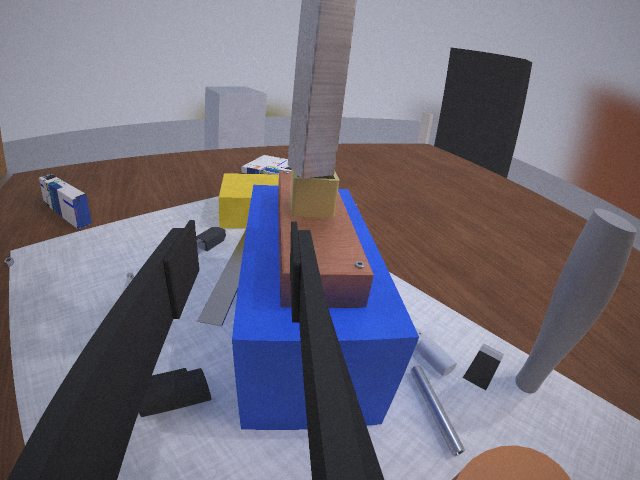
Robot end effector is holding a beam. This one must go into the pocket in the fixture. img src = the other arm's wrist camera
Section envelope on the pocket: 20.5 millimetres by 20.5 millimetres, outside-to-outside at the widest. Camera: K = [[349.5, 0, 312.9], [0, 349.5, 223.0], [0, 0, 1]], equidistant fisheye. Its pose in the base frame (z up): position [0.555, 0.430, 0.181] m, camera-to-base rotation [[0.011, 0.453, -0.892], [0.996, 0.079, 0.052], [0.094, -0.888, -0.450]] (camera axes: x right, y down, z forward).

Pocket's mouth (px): [314, 172]
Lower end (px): [310, 169]
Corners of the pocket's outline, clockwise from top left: [295, 165], [329, 167], [335, 179], [297, 177]
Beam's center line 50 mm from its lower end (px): [319, 78]
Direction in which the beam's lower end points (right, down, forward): [-0.10, 0.85, 0.52]
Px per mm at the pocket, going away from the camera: 0.6
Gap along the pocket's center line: 3 mm
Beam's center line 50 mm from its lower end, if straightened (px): [319, 78]
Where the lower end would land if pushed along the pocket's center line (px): [309, 174]

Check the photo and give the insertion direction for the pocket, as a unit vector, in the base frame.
[0.00, 0.00, -1.00]

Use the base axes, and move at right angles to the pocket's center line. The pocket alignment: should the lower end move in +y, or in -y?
+y

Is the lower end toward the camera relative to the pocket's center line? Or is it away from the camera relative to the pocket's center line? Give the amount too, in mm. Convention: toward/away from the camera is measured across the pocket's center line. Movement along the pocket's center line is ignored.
Toward, 5 mm

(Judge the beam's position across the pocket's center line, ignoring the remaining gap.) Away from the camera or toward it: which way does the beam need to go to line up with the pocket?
away

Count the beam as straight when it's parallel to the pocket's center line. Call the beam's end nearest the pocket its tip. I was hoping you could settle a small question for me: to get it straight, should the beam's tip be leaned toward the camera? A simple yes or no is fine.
Yes

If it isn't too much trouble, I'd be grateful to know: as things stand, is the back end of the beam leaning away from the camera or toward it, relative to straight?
Toward

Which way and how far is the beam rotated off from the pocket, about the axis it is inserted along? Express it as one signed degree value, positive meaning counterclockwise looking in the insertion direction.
+21.2°

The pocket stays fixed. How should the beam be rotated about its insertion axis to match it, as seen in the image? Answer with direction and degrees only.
clockwise 21.2 degrees

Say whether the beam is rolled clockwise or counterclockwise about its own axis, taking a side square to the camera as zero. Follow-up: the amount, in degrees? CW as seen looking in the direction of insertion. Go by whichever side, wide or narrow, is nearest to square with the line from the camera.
Counterclockwise, 28.3°

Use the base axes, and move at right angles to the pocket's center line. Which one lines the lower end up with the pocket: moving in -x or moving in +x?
-x

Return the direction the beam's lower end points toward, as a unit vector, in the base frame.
[-0.09, 0.00, -1.00]

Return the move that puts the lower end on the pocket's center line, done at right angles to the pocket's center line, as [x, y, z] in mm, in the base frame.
[-5.4, 2.7, 0.0]
